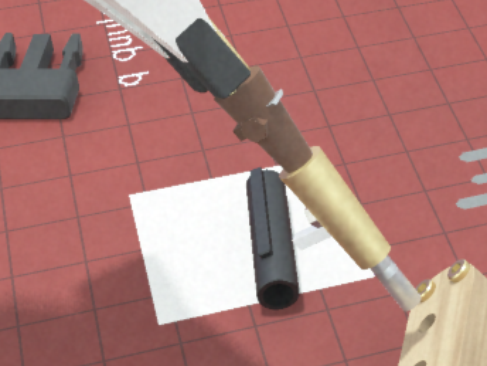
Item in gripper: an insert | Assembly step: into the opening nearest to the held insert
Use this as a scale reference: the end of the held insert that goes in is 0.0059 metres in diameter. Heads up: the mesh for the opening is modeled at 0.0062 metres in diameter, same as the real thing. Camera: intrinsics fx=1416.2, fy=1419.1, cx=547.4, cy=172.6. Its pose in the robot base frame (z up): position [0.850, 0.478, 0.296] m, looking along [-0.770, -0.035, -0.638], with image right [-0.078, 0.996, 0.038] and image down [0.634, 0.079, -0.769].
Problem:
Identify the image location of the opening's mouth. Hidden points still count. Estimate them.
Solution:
(427, 323)
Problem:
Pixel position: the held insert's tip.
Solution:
(412, 303)
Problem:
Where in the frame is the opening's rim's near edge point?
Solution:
(431, 326)
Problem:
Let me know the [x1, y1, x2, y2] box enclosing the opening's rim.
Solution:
[418, 313, 435, 332]
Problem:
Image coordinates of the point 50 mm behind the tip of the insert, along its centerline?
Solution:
(297, 159)
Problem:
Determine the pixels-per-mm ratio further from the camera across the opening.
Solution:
1.7
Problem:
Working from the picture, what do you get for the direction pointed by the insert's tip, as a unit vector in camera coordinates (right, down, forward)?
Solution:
[0.53, 0.75, 0.40]
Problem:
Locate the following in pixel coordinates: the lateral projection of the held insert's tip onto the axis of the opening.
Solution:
(405, 304)
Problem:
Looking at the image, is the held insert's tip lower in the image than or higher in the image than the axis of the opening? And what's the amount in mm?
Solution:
higher, 1.3 mm
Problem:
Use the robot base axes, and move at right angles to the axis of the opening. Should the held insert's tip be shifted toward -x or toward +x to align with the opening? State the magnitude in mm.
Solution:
-x, 1.1 mm
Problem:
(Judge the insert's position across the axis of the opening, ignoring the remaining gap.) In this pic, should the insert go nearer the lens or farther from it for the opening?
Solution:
Farther
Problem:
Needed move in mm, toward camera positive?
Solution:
-2.5 mm
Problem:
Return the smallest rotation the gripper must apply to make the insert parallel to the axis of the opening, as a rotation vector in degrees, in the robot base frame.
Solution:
[7, 5, 5]
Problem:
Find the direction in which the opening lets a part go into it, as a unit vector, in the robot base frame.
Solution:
[0.00, 0.67, -0.74]
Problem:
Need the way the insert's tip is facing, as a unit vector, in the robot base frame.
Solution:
[0.12, 0.57, -0.81]
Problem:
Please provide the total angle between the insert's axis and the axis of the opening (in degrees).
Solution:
10°
